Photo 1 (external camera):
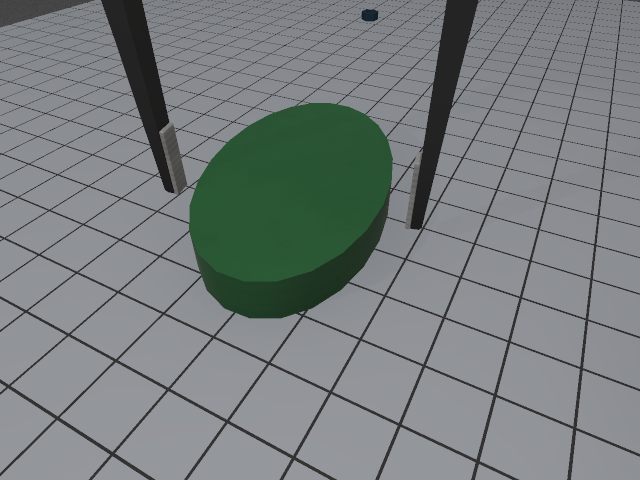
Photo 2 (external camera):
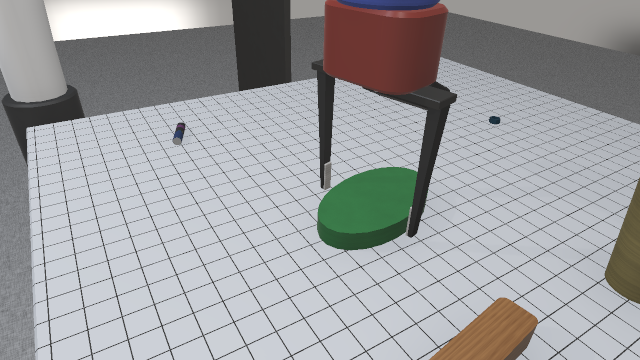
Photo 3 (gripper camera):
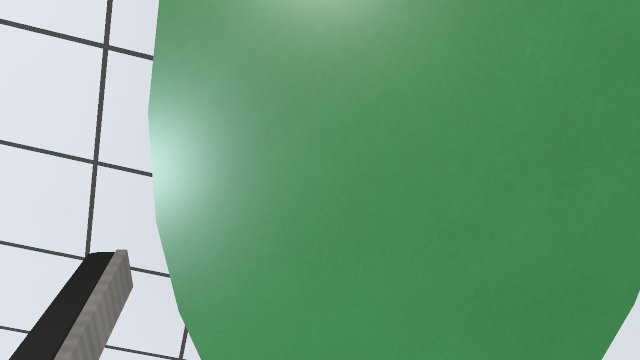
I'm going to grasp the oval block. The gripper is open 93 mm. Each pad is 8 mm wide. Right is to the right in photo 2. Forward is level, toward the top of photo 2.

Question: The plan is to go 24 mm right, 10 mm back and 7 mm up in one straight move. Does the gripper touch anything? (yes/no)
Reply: yes
